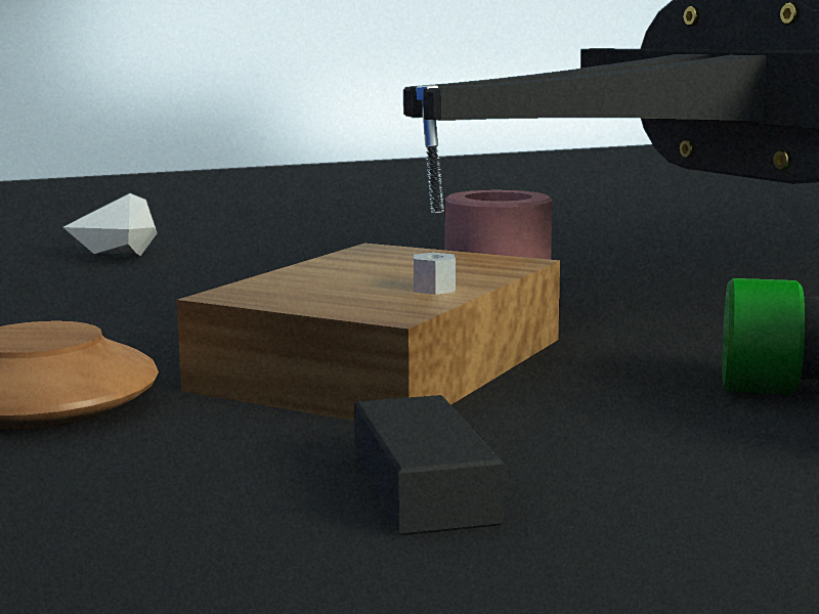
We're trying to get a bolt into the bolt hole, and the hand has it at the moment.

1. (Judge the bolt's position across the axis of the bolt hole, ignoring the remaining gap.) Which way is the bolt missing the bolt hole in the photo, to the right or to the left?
It's missing it to the right.

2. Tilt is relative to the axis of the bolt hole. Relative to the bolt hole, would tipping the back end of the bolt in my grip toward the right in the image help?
Yes

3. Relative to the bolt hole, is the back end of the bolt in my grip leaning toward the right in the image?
No

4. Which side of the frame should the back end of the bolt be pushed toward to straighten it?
Right
